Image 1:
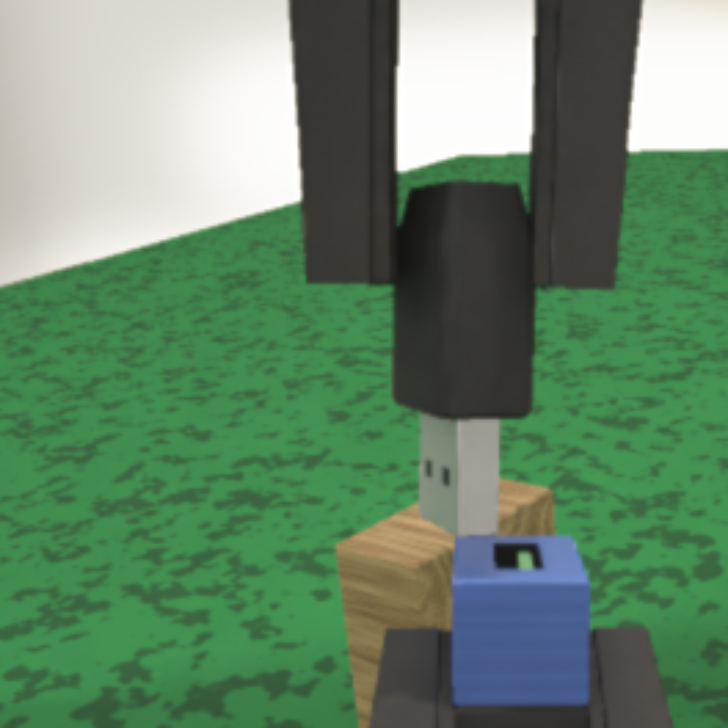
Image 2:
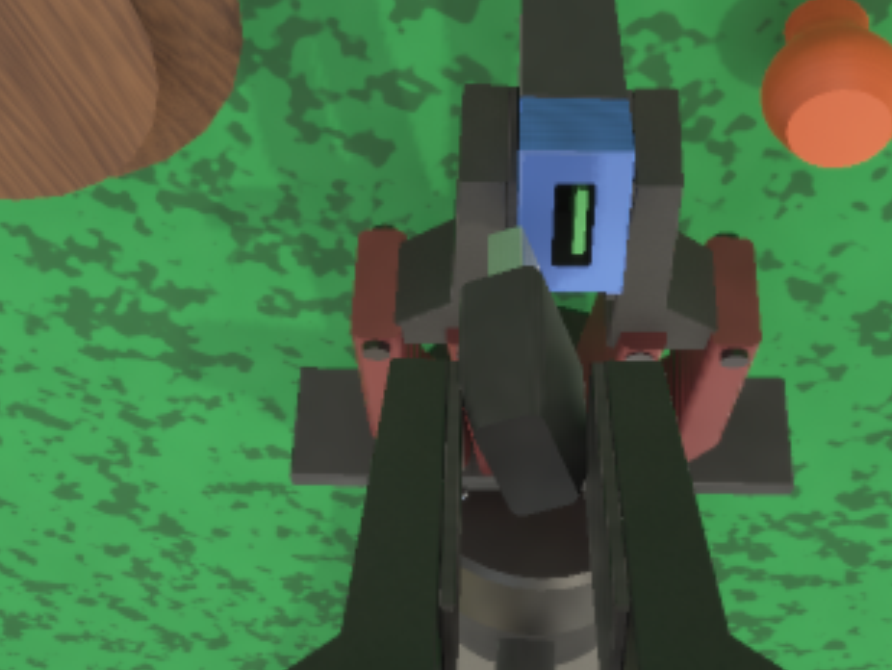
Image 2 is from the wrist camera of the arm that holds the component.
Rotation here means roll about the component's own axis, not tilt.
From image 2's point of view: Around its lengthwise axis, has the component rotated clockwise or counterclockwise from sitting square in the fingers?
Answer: counterclockwise
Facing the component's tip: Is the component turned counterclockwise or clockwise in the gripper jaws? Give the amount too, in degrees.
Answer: clockwise, 21°
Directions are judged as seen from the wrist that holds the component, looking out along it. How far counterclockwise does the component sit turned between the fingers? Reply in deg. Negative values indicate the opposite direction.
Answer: +21
